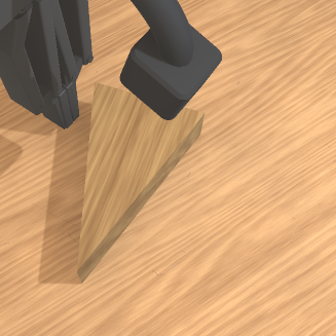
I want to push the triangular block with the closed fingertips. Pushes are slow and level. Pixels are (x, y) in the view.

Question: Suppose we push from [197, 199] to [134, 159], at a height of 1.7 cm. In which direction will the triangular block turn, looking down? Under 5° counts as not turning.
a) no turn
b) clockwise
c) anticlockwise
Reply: a
